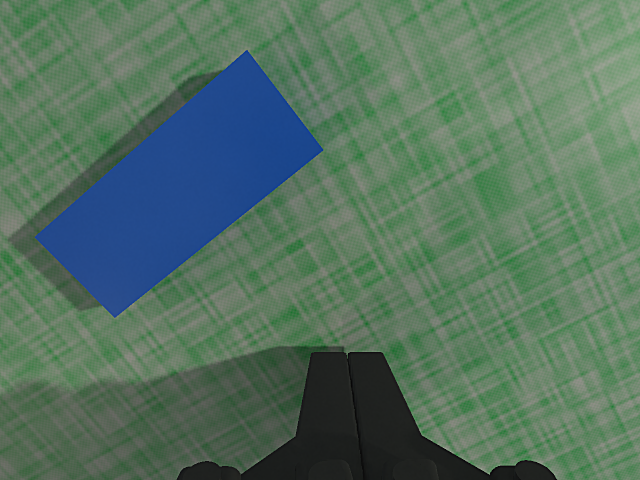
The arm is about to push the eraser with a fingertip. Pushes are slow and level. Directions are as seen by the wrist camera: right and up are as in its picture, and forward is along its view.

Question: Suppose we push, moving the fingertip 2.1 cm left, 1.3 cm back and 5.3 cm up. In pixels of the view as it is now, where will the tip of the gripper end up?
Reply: (232, 135)

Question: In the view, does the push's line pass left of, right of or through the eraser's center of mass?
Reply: Right of it

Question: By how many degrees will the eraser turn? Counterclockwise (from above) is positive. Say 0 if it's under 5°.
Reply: 44
